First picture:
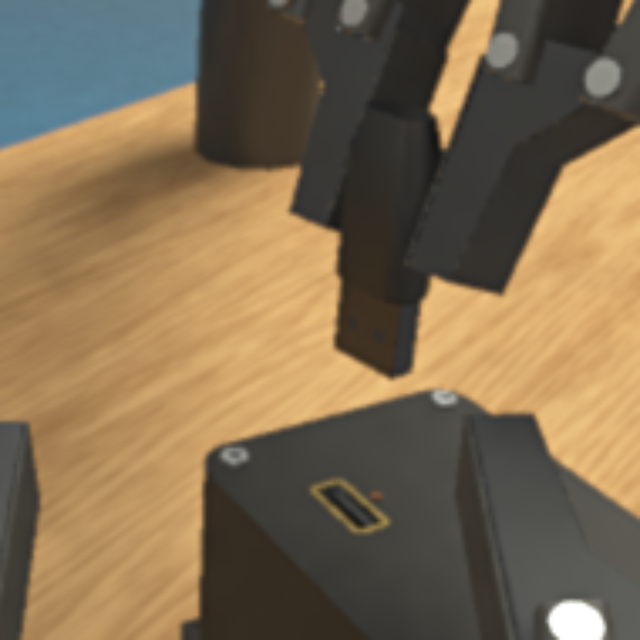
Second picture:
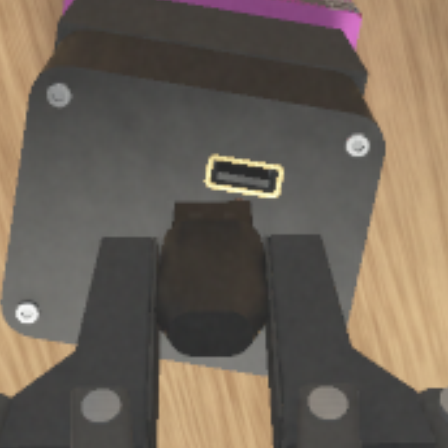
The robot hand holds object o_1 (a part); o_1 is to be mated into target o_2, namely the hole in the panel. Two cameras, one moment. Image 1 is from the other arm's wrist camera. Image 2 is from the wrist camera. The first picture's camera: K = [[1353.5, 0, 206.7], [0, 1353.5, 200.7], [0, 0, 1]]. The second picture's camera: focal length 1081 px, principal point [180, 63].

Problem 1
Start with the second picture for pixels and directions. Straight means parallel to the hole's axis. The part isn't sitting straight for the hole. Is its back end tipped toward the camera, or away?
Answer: Away

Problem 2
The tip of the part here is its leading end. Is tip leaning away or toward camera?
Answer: toward

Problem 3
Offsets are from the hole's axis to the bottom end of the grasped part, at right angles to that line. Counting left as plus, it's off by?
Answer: 5.6 mm

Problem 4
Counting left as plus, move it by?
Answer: -5.6 mm

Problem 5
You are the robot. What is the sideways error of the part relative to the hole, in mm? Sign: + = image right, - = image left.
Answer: -5.6 mm

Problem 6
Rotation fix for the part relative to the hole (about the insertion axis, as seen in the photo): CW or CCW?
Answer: CW

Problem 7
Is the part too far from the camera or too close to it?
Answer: Too close to the camera, by 4.2 mm.
